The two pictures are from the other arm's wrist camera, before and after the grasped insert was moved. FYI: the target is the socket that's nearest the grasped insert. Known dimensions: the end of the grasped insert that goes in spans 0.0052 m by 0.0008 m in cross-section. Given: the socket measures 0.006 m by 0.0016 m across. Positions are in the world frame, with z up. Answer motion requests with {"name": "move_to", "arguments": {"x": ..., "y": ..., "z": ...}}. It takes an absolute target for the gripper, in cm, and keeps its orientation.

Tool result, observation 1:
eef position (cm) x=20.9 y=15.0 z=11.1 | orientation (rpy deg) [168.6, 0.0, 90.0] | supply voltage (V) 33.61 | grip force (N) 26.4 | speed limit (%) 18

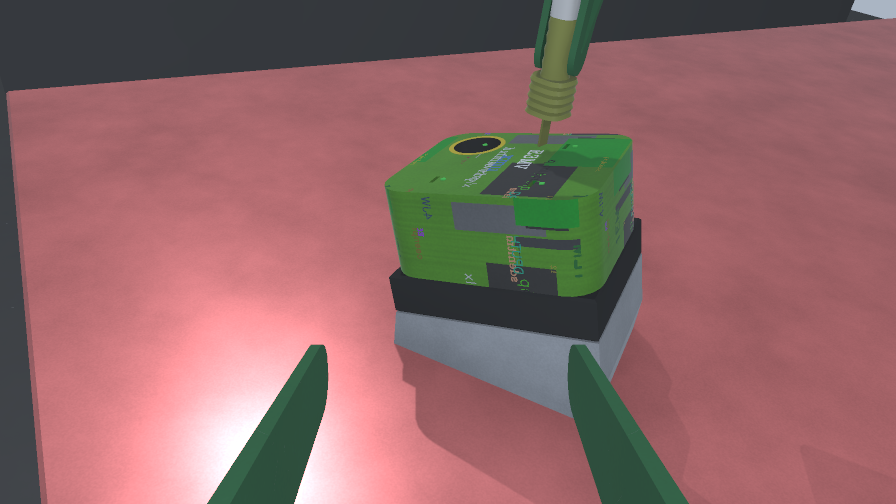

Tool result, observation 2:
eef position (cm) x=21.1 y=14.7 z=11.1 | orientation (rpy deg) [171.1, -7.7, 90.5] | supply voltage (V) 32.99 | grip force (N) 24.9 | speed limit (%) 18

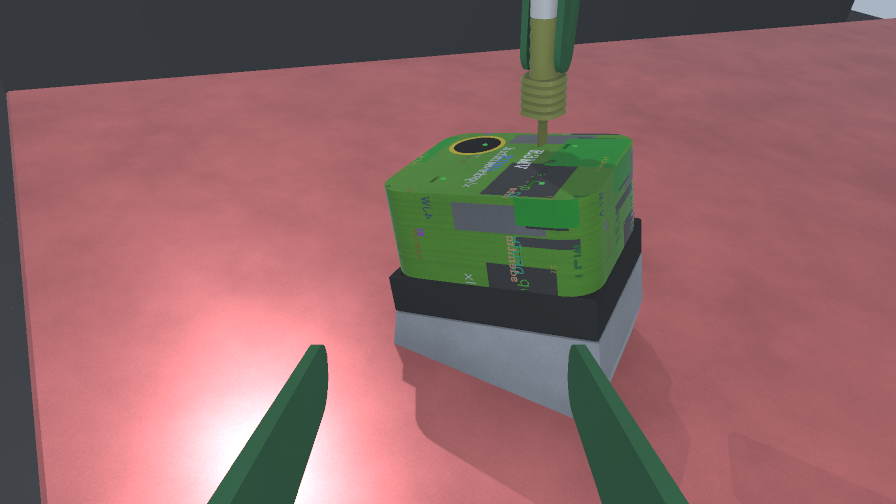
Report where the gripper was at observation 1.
x=20.9 y=15.0 z=11.1
